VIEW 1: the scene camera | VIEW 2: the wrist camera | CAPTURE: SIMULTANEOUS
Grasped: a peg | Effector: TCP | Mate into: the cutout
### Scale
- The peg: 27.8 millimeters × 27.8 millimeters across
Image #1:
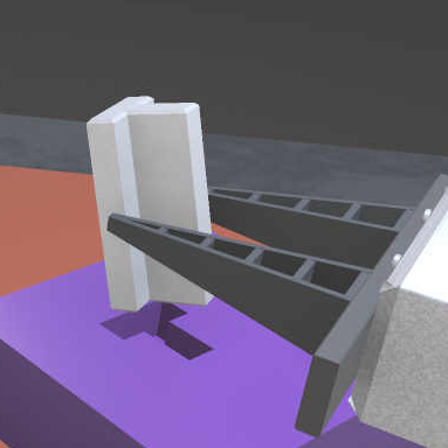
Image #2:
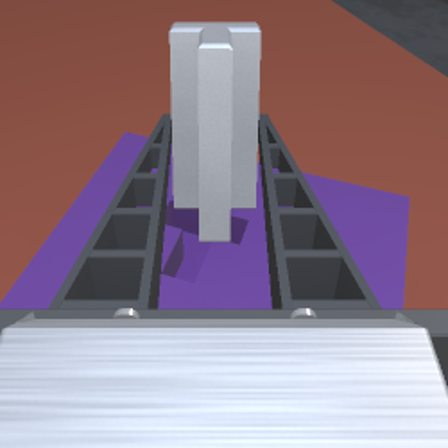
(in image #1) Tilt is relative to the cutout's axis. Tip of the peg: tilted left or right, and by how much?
Right by 14.8°
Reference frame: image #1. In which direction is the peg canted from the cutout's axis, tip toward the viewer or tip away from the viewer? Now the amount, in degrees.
toward, 5.3 deg
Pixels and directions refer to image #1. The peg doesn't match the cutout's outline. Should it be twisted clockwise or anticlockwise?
clockwise
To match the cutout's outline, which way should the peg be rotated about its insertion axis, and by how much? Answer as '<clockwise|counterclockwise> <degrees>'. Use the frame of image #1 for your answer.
clockwise 18.6
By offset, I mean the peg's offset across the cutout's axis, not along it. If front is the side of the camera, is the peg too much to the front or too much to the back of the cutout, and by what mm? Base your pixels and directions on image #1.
Too much to the back, 7.5 mm.
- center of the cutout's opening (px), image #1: [165, 331]
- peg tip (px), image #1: [170, 297]
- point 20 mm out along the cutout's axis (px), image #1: [175, 277]
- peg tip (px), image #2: [214, 218]
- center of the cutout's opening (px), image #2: [194, 242]
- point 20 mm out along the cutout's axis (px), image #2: [192, 200]
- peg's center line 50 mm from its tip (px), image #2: [215, 75]
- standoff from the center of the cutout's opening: 8.3 mm
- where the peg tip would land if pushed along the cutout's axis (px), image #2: [214, 235]
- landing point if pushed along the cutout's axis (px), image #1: [166, 319]
